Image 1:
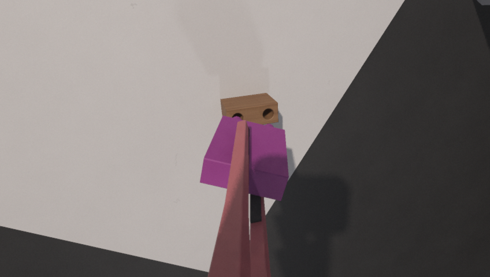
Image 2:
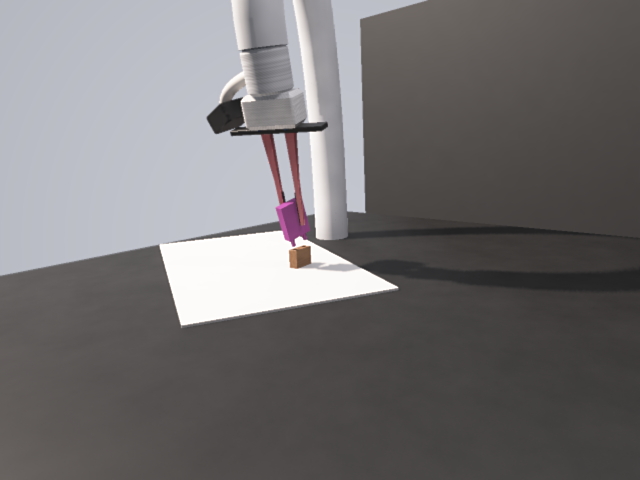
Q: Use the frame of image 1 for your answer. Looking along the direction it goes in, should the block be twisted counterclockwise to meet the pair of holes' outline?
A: Yes.

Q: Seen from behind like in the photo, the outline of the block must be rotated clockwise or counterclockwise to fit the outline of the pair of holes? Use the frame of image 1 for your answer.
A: counterclockwise

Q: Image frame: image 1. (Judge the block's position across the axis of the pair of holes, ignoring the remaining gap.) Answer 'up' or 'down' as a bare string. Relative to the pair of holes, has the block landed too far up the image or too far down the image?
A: down

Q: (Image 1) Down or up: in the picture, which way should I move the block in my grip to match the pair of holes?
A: up

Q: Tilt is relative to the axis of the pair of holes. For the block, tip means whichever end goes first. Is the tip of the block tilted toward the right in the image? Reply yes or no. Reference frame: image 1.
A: yes

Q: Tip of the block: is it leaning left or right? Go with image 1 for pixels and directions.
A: Right.

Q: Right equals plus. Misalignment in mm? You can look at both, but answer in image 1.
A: -2 mm

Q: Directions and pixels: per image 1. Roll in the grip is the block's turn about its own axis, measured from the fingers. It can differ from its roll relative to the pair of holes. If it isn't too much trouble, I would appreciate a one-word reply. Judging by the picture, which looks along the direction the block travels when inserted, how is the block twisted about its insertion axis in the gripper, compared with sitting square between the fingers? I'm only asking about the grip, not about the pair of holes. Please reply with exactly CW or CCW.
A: CW

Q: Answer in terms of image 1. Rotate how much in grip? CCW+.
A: +28°

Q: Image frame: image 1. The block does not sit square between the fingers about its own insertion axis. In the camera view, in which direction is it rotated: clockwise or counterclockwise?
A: Clockwise
